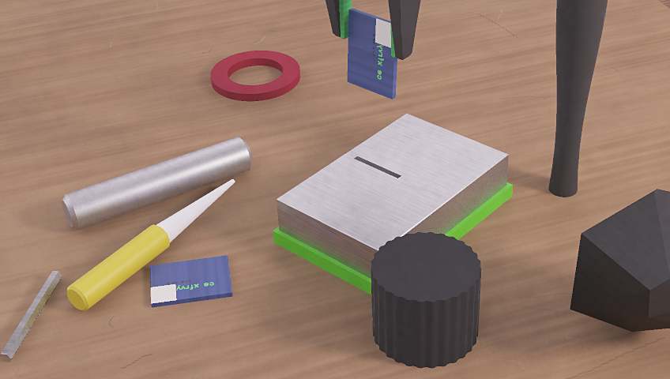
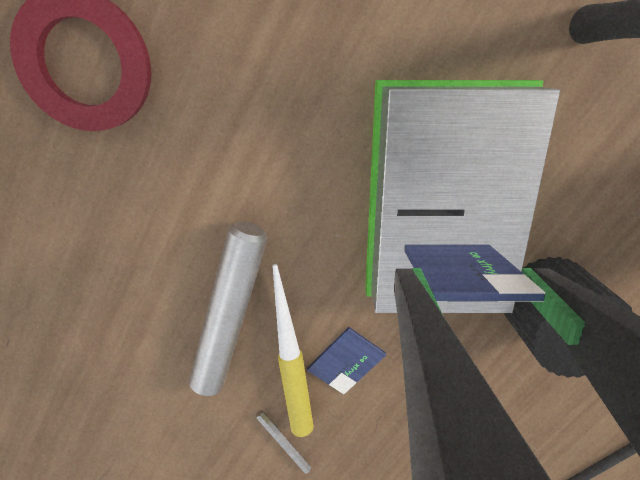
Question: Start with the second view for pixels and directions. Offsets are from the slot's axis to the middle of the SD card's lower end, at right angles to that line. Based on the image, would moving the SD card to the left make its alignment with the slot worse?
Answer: Yes
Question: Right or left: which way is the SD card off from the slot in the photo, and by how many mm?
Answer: Left, 4.2 mm
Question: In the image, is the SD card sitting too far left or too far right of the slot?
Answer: Left
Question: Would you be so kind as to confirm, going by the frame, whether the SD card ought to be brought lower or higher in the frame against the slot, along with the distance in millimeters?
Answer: Lower, 2.0 mm
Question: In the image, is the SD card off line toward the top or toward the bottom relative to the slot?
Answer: Toward the top
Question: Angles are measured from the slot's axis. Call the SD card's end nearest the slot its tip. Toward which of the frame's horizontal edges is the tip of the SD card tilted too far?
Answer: Toward the bottom edge
